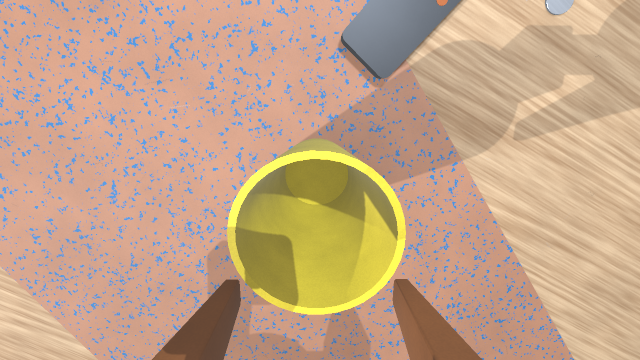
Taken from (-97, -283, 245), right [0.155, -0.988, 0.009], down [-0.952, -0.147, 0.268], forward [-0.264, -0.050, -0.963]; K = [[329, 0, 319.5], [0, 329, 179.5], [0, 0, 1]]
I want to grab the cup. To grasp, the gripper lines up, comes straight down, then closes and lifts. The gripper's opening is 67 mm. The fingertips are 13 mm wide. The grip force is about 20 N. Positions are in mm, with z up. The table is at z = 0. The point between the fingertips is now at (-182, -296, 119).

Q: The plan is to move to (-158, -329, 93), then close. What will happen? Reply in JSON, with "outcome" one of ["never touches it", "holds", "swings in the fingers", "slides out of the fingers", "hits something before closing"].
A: {"outcome": "holds"}

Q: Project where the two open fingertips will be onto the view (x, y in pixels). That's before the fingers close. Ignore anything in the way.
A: (320, 227) and (454, 227)

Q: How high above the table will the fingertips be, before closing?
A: 93 mm
